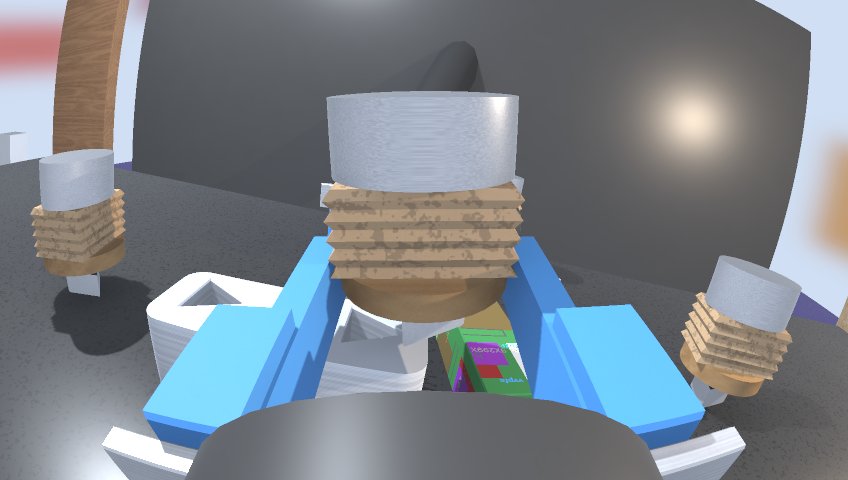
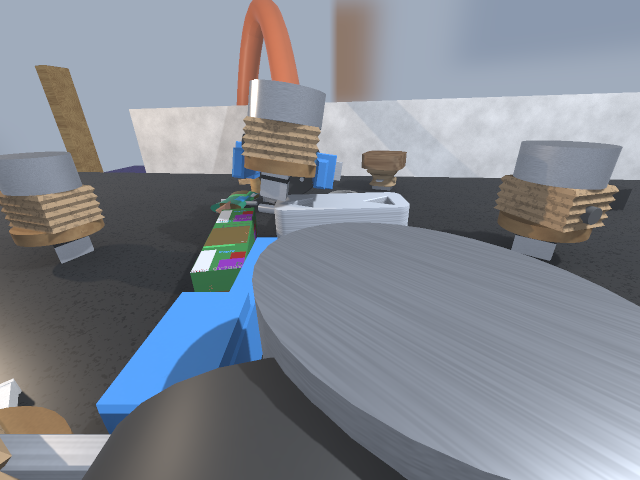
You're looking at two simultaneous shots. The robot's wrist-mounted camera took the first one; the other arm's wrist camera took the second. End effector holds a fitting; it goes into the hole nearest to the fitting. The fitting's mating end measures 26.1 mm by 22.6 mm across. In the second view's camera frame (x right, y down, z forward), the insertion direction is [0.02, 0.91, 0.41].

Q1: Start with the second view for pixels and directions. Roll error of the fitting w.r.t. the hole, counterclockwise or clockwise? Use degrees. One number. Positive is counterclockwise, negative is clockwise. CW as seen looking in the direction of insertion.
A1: 1
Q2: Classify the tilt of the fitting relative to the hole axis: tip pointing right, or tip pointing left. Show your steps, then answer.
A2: Tip at (277, 197)
50 mm back along its center line: (283, 135)
If it were straight, that would be at (272, 135)
The difference has a component of 11.3 px right
At about 1.28 px/mm, that's 11.3 / 1.28 = 8.8 mm
Its rear end leans asin(8.8 / 50) = 10° that way, so its tip points left
Final answer: left
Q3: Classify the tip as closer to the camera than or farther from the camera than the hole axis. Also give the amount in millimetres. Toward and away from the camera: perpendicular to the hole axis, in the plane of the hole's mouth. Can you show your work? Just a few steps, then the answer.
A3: The second view: tip at (277, 197), hole at (303, 202)
The first view: tip at (424, 325), hole at (366, 326)
Let g be the gap along the axis, d the offset away from the second view's camera, and s the offset to the right in the second view
s ≈ -21.6 mm
In the second view it looks 4.7 mm out along the axis: 0.96 g + 0.28 d + 0.01 s = 4.7
In the first view it looks 2.7 mm out along the axis: 0.86 g - 0.52 d - 0.01 s = 2.7
Solving: g = 4.4 mm, d = 2.5 mm
Final answer: 2.5 mm farther
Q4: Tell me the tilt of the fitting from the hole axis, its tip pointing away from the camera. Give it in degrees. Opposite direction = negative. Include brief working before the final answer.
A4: If it were straight, the fitting would be seen about 75° from end-on
It's seen about 80° from end-on
Its rear end leans 80 - 75 = 5° farther from the camera, so its tip points closer to the camera
Final answer: -5
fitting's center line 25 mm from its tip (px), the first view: (423, 268)
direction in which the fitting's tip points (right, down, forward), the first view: [0.01, 0.91, 0.41]
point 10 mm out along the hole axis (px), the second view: (302, 191)
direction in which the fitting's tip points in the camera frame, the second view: [-0.14, 0.94, 0.30]
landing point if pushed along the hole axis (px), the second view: (278, 203)
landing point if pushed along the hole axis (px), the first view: (422, 335)
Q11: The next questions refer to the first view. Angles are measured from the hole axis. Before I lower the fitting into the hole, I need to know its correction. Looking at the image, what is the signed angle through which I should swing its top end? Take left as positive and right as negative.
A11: -10°
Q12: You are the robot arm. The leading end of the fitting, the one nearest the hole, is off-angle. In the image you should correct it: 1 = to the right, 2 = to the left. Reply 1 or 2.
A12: 2
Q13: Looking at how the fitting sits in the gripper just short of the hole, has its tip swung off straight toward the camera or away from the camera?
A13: Its tip has swung 7° away from the camera.
